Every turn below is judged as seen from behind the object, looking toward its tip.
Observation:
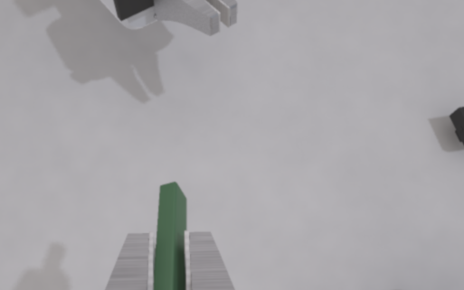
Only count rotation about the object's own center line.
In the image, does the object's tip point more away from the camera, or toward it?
Away
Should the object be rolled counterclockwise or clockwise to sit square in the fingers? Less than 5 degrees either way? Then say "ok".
Clockwise
